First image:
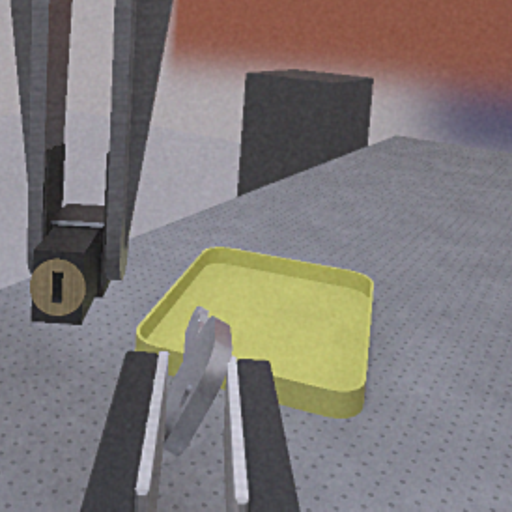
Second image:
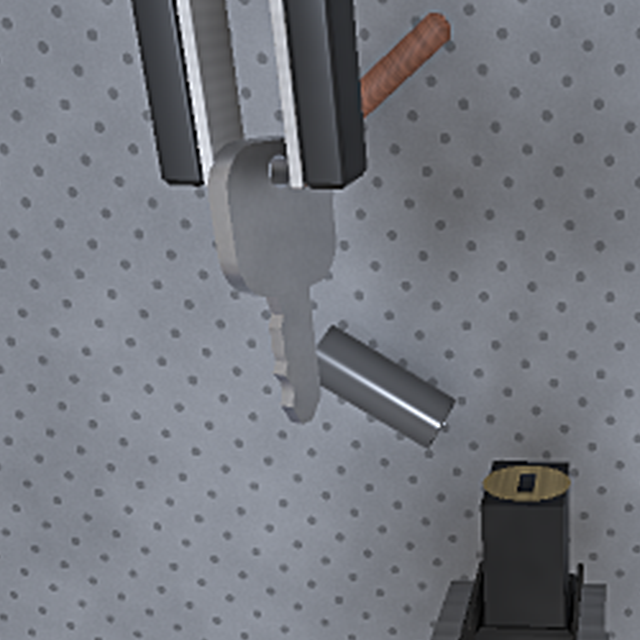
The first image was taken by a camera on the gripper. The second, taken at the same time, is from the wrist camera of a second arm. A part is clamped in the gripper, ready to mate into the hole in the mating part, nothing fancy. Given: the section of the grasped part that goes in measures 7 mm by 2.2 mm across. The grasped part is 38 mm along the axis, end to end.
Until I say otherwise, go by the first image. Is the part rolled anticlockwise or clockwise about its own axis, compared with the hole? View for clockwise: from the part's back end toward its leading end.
Clockwise
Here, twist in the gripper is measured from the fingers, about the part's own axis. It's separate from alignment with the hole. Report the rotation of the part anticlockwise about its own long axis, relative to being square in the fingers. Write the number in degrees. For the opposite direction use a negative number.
-27
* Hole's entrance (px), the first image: [57, 287]
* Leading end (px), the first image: [198, 313]
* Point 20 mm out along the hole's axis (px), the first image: [32, 323]
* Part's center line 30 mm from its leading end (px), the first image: [195, 387]
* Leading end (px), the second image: [301, 420]
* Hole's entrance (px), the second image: [527, 482]
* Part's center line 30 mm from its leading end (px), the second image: [274, 203]
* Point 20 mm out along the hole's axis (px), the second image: [524, 350]
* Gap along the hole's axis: 8.6 mm
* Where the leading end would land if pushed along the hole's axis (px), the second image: [308, 476]
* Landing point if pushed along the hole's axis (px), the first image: [199, 298]
